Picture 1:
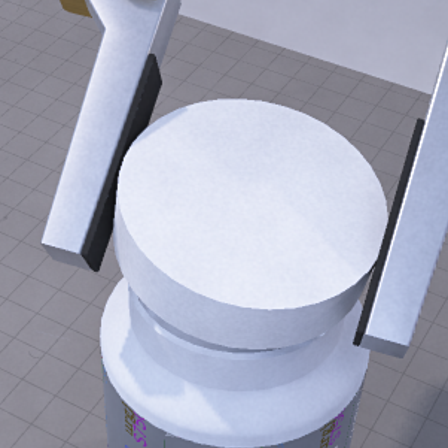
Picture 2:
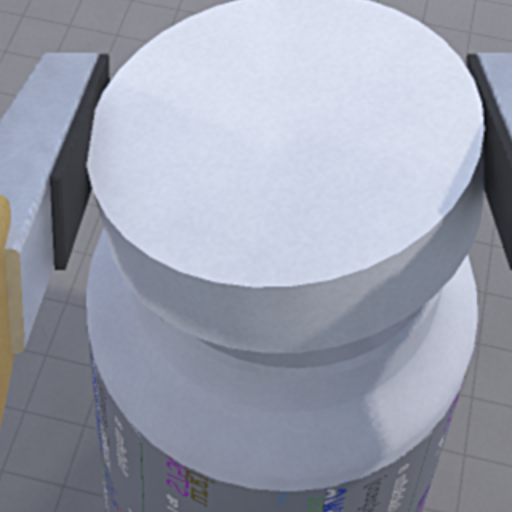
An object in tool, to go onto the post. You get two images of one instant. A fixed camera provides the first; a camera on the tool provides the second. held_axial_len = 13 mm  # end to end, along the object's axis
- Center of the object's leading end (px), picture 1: (241, 240)
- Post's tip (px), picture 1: (238, 272)
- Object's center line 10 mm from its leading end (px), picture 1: (251, 207)
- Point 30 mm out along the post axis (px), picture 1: (247, 151)
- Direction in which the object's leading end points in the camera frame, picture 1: [-0.11, 0.55, 0.83]
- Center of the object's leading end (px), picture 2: (293, 190)
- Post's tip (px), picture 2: (290, 223)
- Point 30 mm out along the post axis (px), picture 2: (305, 85)
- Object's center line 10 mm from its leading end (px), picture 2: (285, 138)
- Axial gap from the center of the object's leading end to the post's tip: 8.3 mm
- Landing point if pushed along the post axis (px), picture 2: (289, 225)
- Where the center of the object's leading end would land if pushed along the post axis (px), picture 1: (239, 271)

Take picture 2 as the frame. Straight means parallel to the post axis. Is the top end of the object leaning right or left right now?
Left

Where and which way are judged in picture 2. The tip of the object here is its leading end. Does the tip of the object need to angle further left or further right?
Further left

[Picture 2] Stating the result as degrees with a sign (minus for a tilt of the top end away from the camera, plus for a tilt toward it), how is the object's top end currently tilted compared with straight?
-5.2°

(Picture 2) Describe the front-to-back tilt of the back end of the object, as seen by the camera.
Leaning away from the camera
